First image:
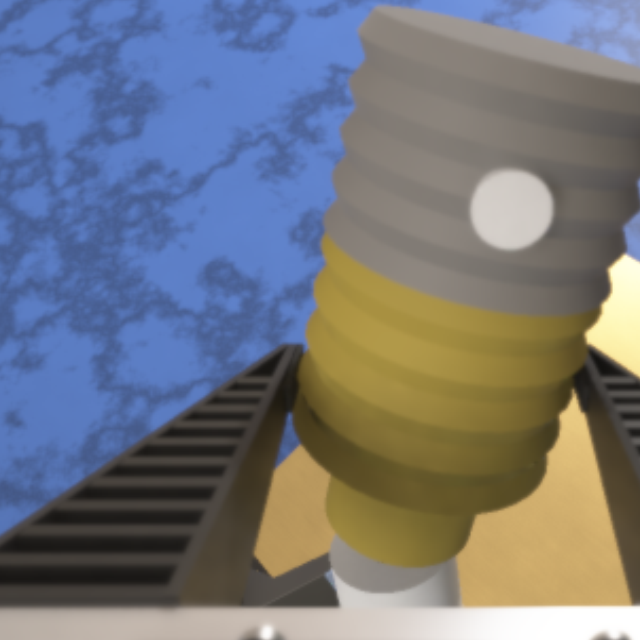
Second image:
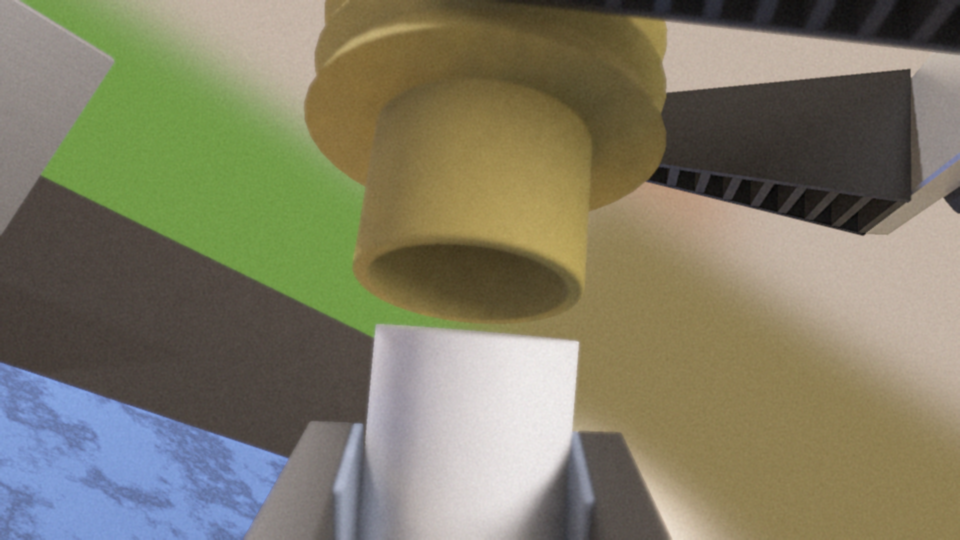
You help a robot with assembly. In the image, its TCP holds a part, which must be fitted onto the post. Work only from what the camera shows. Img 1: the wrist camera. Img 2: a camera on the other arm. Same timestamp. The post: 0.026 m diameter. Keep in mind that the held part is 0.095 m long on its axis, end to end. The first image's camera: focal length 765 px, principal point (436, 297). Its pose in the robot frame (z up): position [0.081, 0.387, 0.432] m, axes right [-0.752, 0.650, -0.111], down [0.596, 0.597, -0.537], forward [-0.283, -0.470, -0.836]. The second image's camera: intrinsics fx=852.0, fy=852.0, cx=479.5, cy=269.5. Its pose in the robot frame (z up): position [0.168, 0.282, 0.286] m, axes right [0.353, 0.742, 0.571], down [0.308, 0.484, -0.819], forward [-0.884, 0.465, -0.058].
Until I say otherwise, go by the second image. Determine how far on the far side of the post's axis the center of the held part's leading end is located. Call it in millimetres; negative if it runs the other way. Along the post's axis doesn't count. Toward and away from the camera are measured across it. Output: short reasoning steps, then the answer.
The second image: leading end at (467, 285), post at (477, 333)
The first image: leading end at (398, 513), post at (391, 543)
Let g be the gap along the axis, d the offset away from the second image's camera, and s the offset to the right in the second image
s ≈ -1.8 mm
In the second image it looks 6.1 mm out along the axis: 1.0 g + 0.02 d = 6.1
In the first image it looks 2.5 mm across the axis (right is positive): 1.0 d = 2.5
Solving: g = 6.0 mm, d = 2.5 mm
So: 2.5
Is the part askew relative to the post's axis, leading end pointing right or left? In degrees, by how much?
Left, 1°
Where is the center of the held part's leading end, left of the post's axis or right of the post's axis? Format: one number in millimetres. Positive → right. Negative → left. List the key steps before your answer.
Leading end at (467, 285), post at (477, 333)
Gap along the axis ≈ 6.1 mm
Pushed straight on, it lands at (463, 331)
Its miss has a component of 13.6 px left
Scale that way ≈ 7.67 px/mm
Offset = 13.6 / 7.67 = 1.8 mm
So: -1.8
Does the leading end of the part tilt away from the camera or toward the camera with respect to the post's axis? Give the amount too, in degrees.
Toward, 19°
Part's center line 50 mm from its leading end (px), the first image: (455, 296)
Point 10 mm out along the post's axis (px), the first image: (385, 506)
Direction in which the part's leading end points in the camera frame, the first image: [-0.23, 0.89, 0.40]
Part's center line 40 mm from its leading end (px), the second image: (494, 38)
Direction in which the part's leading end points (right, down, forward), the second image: [-0.10, 0.92, -0.38]
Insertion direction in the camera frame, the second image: [-0.08, 0.99, -0.05]
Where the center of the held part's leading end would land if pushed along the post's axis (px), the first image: (402, 535)
